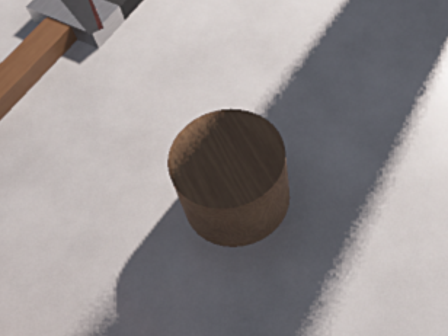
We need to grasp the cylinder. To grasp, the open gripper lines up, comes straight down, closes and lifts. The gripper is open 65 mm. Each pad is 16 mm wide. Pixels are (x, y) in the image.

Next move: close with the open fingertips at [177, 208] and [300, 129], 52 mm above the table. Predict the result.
The fingers miss it, and close on air.
